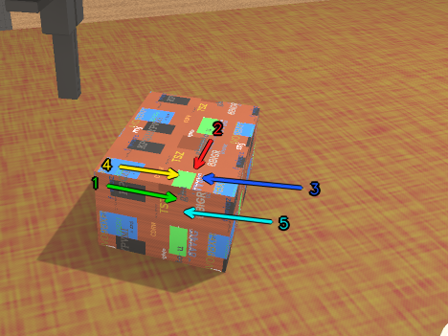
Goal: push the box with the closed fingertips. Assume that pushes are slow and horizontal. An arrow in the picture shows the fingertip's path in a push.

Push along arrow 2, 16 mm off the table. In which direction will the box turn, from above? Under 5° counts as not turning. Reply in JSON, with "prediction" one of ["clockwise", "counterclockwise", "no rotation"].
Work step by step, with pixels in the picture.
The push goes from [210, 140] to [196, 167].
In the picture, it goes mostly down.
The center of mass is at [183, 171]. Projected to the push's height, it's at [182, 191].
The push's line passes through the center of mass.
Pushing down, through the center of mass, slides it with almost no turn.
Answer: {"prediction": "no rotation"}
